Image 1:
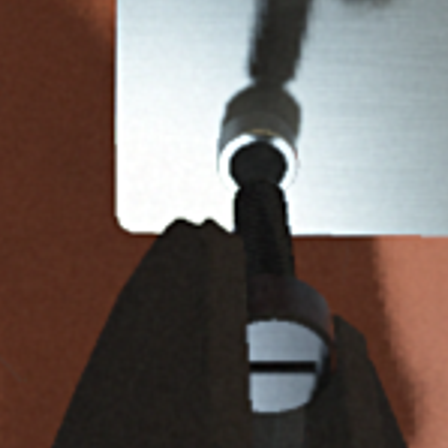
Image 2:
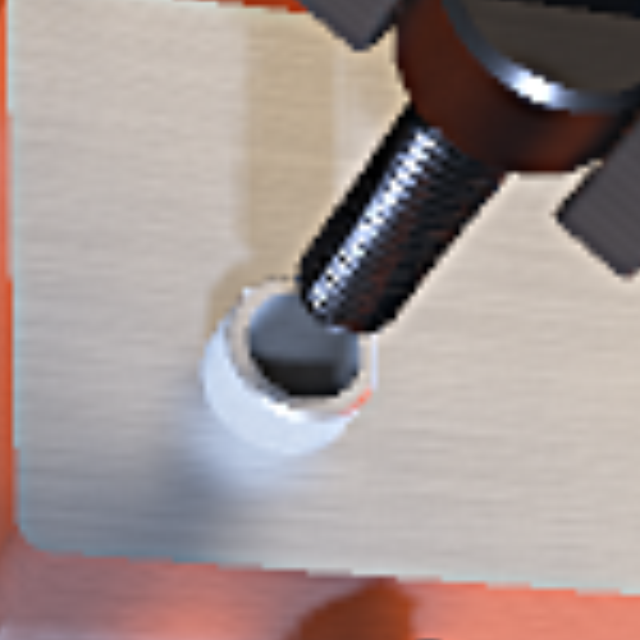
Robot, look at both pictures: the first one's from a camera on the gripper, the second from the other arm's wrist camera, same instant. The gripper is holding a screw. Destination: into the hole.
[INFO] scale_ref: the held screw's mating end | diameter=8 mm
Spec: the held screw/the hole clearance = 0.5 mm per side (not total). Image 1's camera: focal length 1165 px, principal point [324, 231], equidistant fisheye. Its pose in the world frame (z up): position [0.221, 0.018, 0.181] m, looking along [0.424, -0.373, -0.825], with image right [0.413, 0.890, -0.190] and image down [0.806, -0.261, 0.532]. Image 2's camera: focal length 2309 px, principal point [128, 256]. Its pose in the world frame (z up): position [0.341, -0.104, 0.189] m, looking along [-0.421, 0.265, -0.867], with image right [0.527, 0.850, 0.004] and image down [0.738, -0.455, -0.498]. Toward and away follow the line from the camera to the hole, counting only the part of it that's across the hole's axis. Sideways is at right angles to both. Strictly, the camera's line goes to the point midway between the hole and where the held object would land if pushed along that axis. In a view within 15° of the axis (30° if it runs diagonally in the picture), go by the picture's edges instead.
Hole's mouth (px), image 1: [257, 167]
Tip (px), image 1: [259, 200]
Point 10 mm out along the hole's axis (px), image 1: [260, 204]
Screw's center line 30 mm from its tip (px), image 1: [269, 337]
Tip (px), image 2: [346, 289]
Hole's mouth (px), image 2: [304, 345]
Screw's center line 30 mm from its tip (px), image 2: [525, 48]
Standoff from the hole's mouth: 8.8 mm
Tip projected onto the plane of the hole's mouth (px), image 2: [303, 346]
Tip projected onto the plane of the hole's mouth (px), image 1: [257, 167]
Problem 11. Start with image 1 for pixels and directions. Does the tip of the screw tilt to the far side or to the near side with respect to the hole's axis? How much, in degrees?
0°
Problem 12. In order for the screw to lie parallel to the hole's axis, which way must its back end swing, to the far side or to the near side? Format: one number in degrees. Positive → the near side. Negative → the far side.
0
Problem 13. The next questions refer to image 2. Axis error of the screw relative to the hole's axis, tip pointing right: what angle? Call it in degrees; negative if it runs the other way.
0
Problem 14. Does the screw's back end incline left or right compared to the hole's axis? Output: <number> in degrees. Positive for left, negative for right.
0
